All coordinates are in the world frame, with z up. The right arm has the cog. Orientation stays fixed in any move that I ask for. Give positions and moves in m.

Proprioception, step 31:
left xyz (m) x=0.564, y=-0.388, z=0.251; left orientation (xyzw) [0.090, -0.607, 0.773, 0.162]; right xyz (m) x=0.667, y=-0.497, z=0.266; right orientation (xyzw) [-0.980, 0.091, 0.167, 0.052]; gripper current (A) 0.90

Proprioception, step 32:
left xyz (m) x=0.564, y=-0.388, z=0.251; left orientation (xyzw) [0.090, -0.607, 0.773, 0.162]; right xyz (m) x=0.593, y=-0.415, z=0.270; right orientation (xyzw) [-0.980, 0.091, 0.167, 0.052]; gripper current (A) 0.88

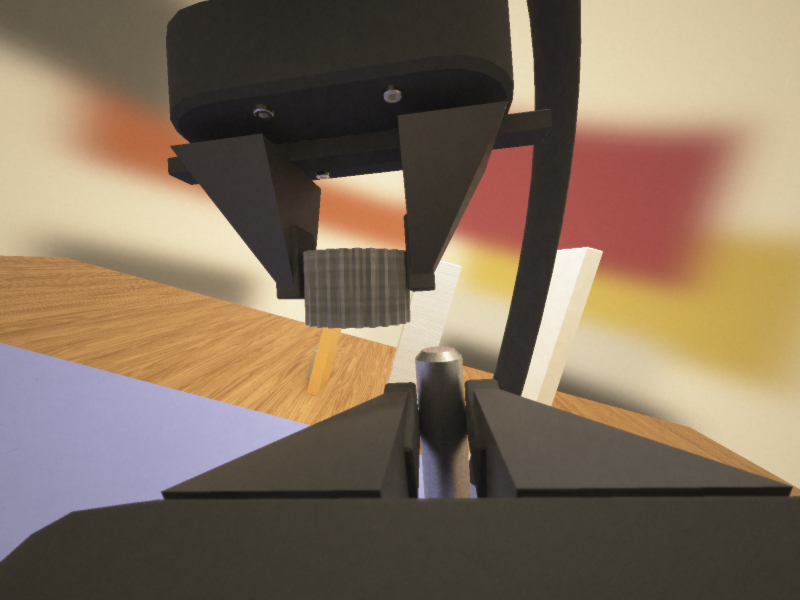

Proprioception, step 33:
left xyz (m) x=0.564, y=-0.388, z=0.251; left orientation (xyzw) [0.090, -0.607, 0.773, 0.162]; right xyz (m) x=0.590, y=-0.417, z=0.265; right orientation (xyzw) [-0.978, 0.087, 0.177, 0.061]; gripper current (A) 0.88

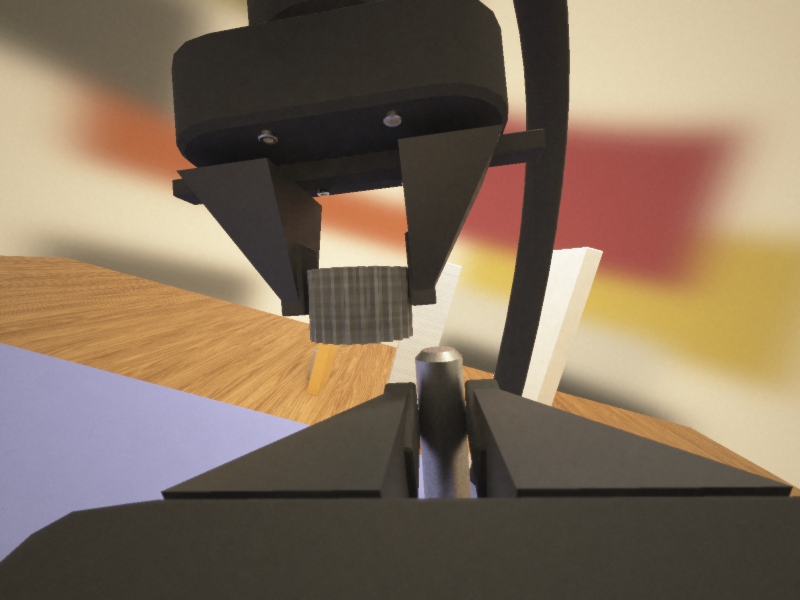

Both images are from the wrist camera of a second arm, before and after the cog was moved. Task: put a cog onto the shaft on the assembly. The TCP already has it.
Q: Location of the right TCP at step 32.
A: x=0.593, y=-0.415, z=0.270

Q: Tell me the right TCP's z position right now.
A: 0.265

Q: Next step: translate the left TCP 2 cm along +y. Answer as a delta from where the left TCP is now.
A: x=0.000, y=0.020, z=0.000
